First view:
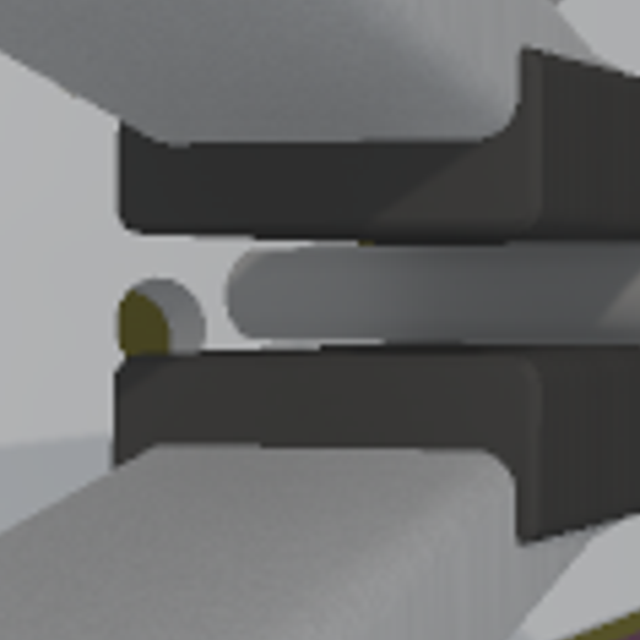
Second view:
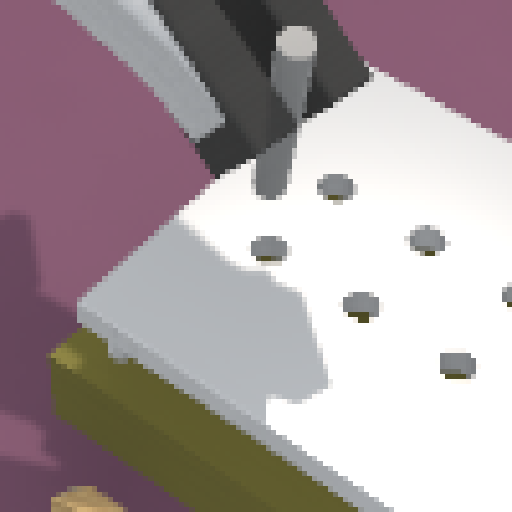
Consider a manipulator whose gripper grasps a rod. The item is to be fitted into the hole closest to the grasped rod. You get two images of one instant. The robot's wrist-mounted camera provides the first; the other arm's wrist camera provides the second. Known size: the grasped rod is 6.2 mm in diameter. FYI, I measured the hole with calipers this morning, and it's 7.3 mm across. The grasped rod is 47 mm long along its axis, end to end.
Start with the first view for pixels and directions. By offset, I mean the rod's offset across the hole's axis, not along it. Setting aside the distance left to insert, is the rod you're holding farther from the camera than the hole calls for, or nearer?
Nearer

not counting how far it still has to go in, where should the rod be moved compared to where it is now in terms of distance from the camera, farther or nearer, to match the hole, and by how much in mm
farther, 0.9 mm

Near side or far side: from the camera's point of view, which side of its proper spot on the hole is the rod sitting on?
Near side

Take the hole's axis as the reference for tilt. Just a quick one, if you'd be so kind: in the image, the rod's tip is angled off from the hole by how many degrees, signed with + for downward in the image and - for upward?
-11.9°

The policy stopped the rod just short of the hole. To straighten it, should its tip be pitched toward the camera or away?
Its tip should be pitched away from the camera.
